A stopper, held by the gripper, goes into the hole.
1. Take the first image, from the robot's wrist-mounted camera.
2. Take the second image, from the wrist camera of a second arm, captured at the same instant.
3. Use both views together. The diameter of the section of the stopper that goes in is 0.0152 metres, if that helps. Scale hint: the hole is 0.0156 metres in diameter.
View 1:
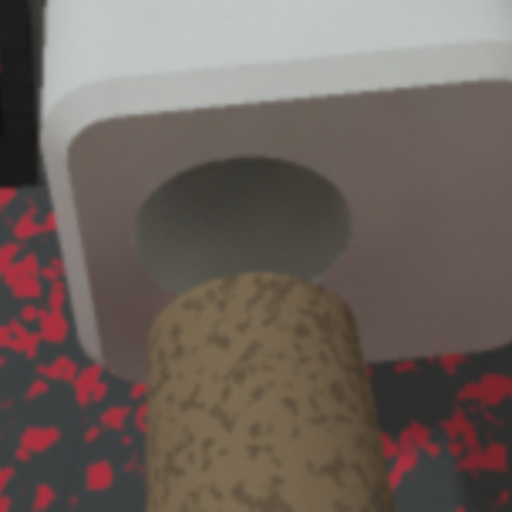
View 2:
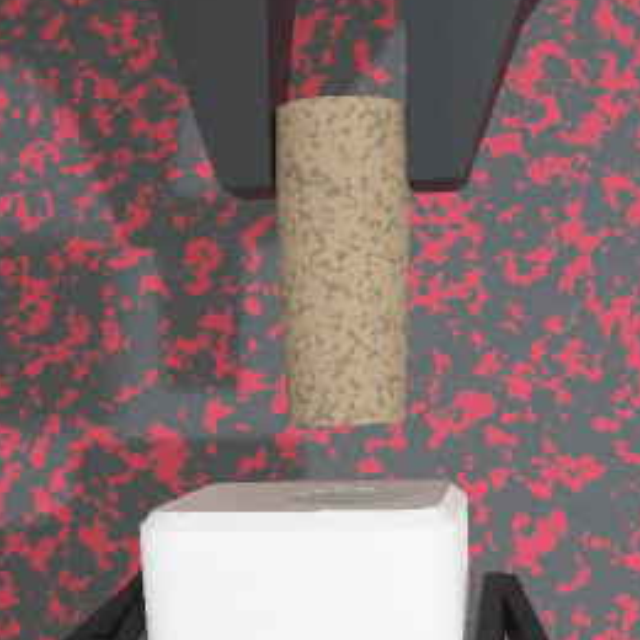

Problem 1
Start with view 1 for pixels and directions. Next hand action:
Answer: It's lined up and straight, so slide it straight in.
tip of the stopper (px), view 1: (253, 342)
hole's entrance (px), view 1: (242, 233)
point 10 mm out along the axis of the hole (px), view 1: (254, 361)
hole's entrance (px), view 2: (349, 495)
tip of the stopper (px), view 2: (347, 421)
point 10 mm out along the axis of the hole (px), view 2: (346, 410)
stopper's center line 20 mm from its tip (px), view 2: (343, 248)
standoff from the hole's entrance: 8.7 mm
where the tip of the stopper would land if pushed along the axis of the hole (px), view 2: (349, 496)
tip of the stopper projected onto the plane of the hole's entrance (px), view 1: (242, 232)
